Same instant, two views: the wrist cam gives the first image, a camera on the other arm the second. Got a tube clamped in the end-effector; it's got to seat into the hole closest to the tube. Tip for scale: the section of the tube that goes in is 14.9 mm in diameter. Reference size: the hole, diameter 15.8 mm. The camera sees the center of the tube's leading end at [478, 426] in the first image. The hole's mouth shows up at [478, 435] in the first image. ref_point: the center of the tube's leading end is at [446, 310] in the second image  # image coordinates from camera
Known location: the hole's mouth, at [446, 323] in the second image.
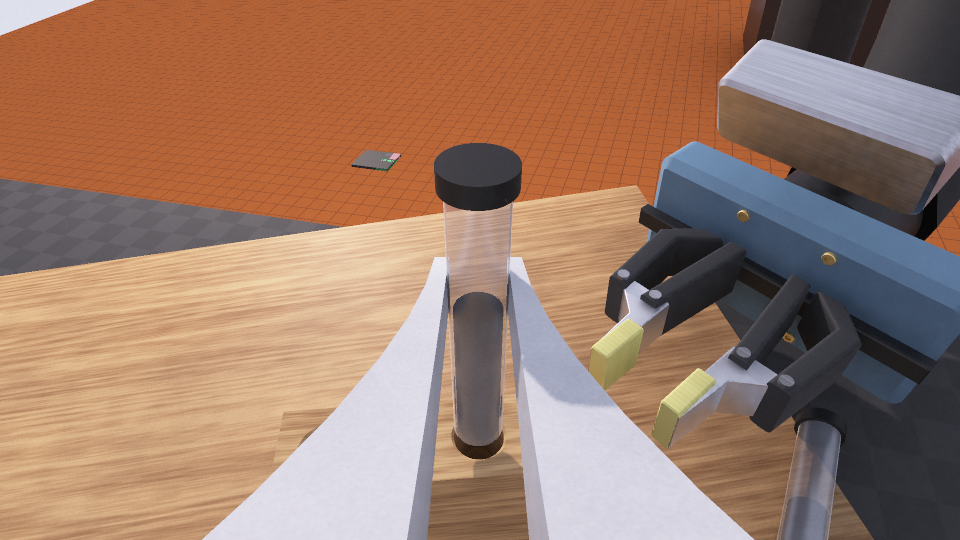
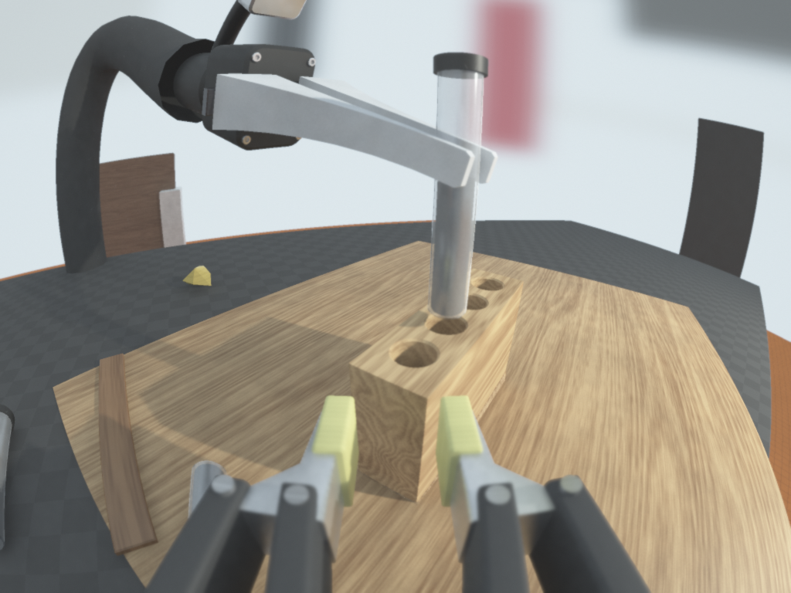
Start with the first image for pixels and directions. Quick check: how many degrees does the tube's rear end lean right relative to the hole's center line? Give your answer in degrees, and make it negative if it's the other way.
0
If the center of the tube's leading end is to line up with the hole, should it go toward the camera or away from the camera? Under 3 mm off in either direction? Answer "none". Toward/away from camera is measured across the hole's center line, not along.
none
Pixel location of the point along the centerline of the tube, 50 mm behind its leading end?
[478, 310]
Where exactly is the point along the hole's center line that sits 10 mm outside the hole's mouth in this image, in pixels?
[479, 416]
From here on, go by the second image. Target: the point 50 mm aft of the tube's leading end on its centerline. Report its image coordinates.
[456, 178]
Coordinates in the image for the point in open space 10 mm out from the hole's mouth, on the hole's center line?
[448, 300]
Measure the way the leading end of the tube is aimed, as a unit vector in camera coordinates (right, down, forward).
[-0.02, 0.90, 0.44]
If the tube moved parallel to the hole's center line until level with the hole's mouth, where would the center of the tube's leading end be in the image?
[445, 322]
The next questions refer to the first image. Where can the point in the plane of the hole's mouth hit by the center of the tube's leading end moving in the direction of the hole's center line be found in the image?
[478, 436]
